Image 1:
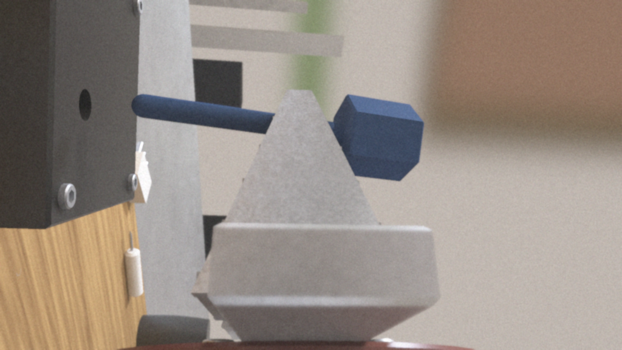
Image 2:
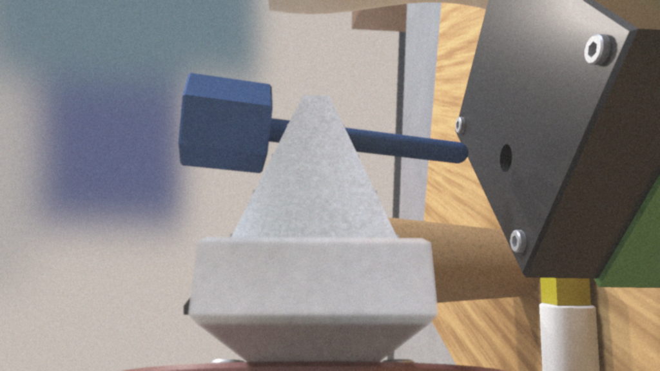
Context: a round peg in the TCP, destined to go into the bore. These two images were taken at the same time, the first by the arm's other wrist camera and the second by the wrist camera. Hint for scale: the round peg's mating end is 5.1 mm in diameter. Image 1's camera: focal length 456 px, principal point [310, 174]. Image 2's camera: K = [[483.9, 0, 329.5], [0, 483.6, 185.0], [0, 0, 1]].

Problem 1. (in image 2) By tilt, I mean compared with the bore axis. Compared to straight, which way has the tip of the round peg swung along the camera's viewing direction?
Away from the camera
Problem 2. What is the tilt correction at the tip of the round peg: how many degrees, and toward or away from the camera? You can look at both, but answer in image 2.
8° toward the camera
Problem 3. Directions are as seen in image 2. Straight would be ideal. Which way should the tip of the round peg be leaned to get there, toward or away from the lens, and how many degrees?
Toward the lens, 8°
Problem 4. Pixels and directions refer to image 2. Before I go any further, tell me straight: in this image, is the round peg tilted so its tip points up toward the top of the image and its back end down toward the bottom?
No
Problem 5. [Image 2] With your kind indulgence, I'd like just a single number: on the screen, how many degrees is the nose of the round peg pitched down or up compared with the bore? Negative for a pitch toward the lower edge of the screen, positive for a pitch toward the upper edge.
-5°
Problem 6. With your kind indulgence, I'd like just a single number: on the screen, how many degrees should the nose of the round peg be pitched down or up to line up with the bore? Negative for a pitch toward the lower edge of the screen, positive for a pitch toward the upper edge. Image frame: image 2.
+5°
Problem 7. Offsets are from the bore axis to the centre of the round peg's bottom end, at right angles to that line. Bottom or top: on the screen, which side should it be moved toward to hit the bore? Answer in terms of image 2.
bottom
